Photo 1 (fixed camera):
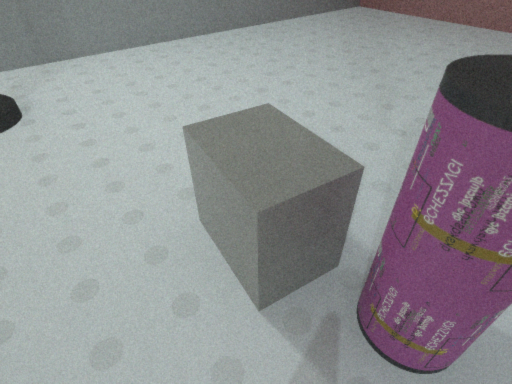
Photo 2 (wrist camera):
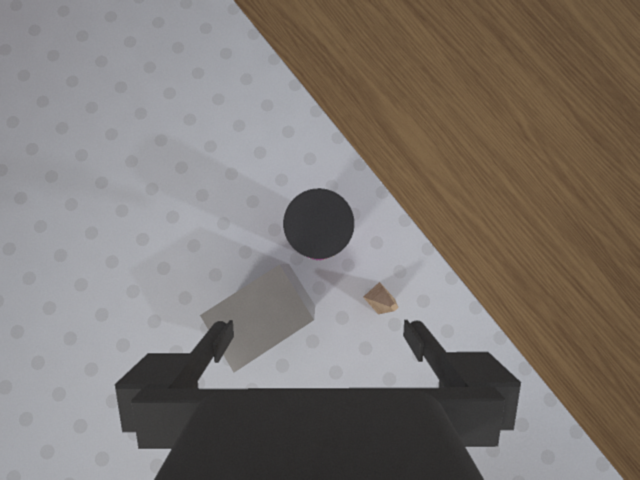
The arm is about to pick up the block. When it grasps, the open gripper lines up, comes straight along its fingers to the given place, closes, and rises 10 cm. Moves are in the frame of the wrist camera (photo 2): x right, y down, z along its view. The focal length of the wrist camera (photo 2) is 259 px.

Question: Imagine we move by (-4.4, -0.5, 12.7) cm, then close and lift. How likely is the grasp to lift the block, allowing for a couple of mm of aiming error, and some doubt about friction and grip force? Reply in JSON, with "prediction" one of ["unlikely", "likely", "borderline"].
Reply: {"prediction": "unlikely"}
